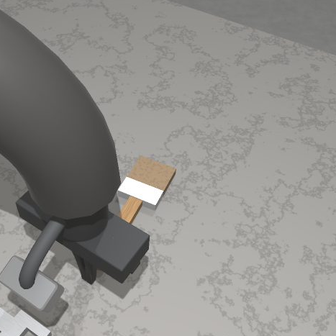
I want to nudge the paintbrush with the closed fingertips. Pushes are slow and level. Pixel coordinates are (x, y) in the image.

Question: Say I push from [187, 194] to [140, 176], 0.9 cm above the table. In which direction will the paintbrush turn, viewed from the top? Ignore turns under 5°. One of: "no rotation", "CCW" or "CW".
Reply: CCW
